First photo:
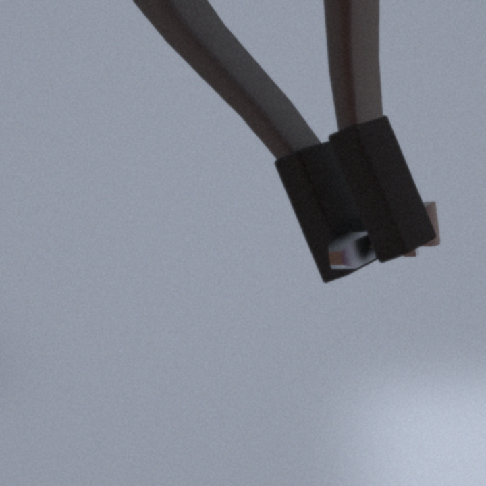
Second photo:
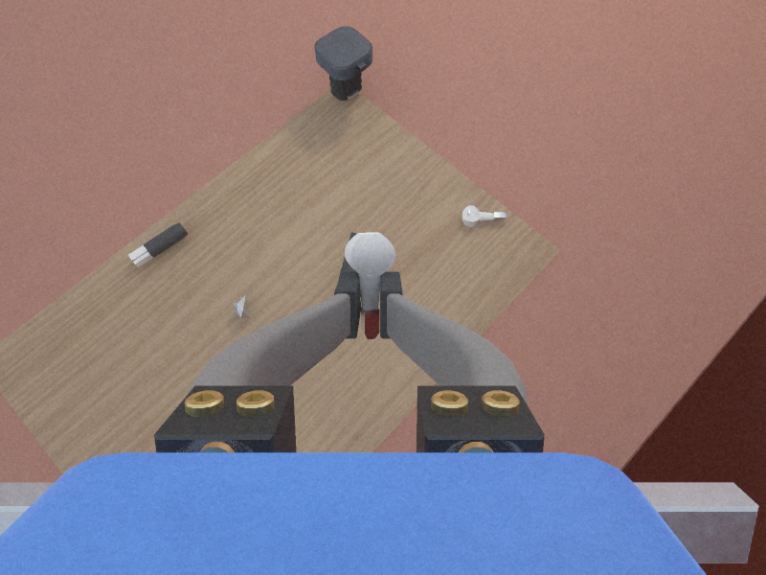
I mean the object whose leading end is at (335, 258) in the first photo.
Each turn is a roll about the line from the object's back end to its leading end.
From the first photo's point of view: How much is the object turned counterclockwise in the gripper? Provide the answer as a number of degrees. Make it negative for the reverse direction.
-17
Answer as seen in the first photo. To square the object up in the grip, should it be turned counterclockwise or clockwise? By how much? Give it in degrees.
17° counterclockwise
